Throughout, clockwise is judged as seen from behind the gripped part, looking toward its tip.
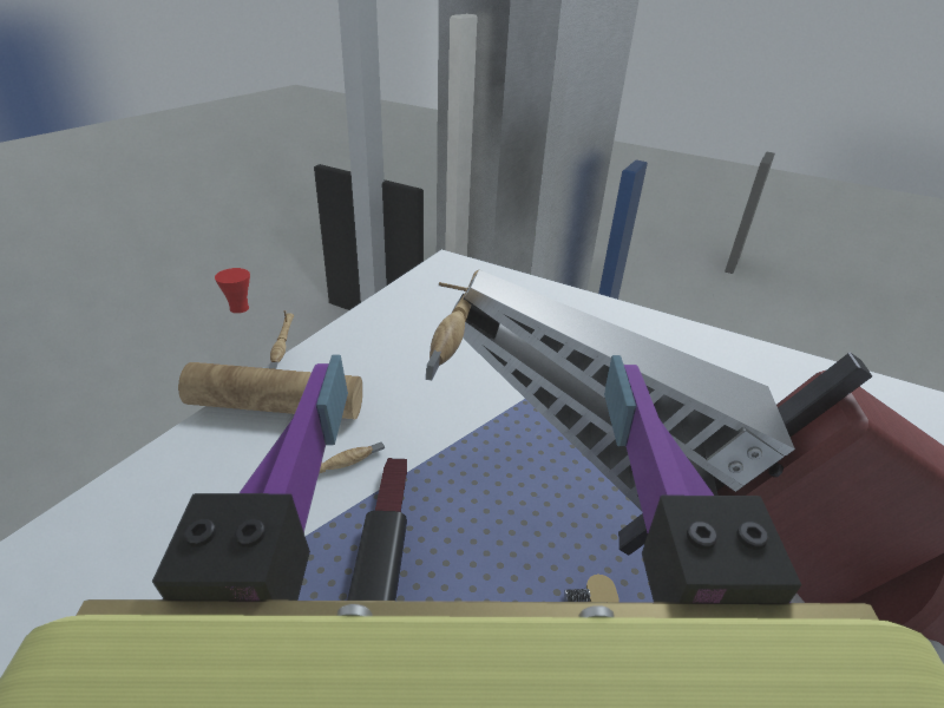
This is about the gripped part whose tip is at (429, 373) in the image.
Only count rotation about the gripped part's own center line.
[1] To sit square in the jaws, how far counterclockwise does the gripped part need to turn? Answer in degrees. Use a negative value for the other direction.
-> +24.4

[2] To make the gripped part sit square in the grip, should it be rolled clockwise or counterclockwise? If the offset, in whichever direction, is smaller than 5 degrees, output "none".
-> counterclockwise
